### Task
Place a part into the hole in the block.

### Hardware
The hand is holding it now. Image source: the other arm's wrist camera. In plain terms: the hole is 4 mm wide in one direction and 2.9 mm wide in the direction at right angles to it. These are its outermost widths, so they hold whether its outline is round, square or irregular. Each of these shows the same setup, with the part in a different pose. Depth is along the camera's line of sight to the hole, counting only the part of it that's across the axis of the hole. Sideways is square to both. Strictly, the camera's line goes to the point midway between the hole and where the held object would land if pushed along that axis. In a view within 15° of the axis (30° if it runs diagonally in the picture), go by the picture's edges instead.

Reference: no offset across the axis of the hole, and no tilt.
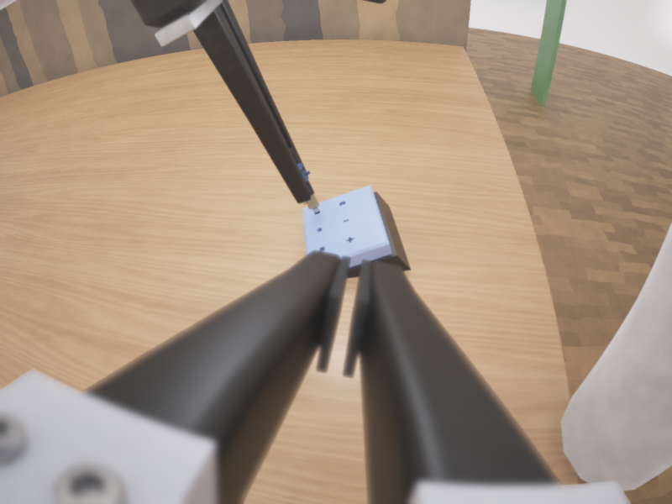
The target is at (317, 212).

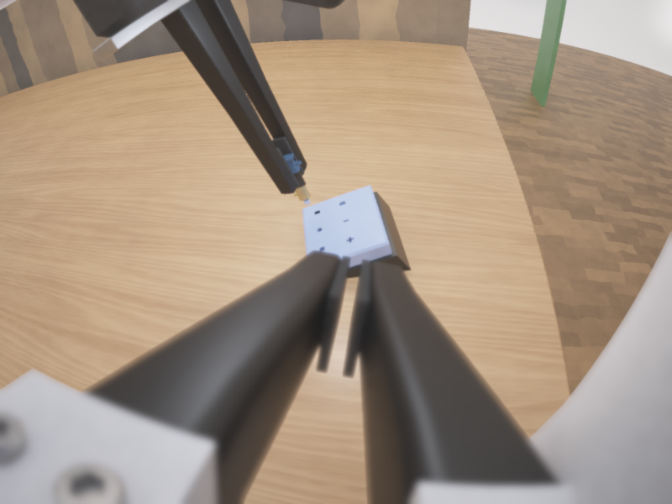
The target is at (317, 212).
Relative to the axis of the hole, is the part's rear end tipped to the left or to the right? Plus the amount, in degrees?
1° right
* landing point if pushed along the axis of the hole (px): (313, 213)

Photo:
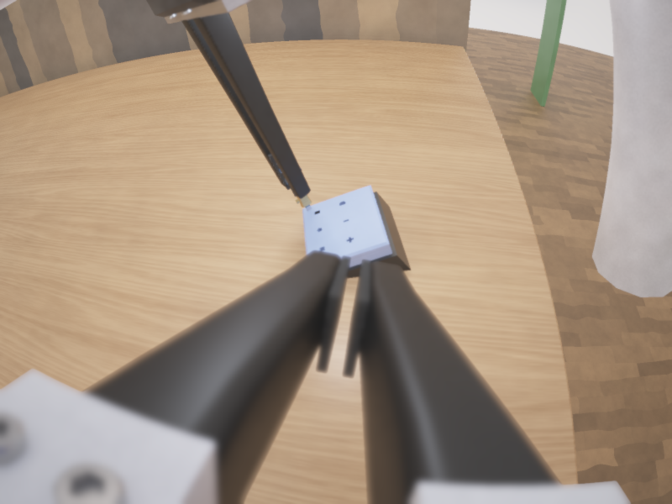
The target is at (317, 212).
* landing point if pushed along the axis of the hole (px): (309, 210)
